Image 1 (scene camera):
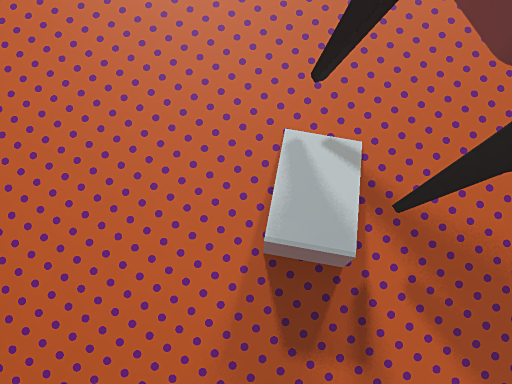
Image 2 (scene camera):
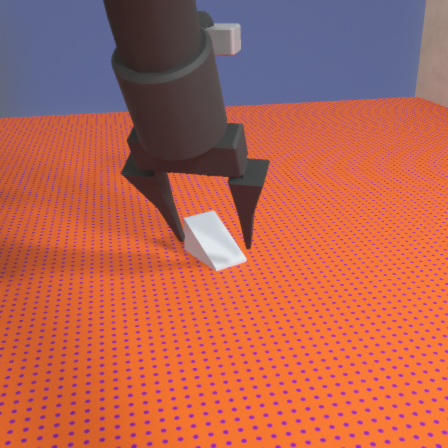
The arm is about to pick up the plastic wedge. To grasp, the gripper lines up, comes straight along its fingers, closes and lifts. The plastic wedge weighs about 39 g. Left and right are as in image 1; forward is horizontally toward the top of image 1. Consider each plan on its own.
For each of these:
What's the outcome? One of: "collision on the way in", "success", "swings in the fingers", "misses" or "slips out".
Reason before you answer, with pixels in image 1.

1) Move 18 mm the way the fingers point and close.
Open fingertips: (299, 104) and (371, 220)
Their height above the table: 10 mm
Way in: clear.
The fingers overlap it by 8 mm from their tips.
They meet a corner or a slope.
That's too steep for friction to hold.
Answer: slips out

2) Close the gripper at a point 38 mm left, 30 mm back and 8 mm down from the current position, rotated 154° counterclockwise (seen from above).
Open fingertips: (264, 142) and (273, 285)
Their height above the table: 17 mm
Way in: clear.
The fingers overlap it by 13 mm from their tips.
They meet a corner or a slope.
That's too steep for friction to hold.
Answer: slips out

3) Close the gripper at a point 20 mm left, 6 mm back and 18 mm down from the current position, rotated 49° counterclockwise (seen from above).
Open fingertips: (238, 152) and (374, 179)
Their height above the table: 7 mm
Way in: clear.
The fingers overlap it by 6 mm from their tips.
Width at the pads: 37 mm
Once gripped, the pads press on it about 5° from head-on.
Weight: about 39 g
Center of mass: (312, 209)
The pads can hold that.
Answer: success

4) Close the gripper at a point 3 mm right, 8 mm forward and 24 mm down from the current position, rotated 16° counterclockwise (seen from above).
Open fingertips: (306, 97) and (404, 186)
Their height above the table: 1 mm
Way in: a finger hits the table at (304, 90).
Answer: collision on the way in

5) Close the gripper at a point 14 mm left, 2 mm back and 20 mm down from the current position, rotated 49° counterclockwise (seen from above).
Open fingertips: (252, 145) and (386, 172)
Their height above the table: 6 mm
Way in: clear.
The fingers overlap it by 4 mm from their tips.
Width at the pads: 36 mm
Once gripped, the pads press on it head-on.
Weight: about 39 g
Center of mass: (312, 209)
The pads can hold that.
Answer: success
